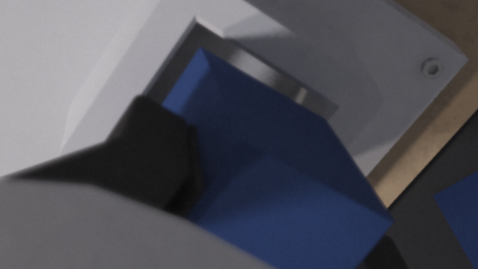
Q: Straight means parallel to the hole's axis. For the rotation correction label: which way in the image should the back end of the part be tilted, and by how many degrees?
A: Left, 6°
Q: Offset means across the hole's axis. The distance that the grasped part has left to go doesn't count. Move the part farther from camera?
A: No
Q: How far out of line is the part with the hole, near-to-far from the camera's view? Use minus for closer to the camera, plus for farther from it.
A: +2.0 mm
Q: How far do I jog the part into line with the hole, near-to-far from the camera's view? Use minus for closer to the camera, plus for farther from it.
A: -2.0 mm
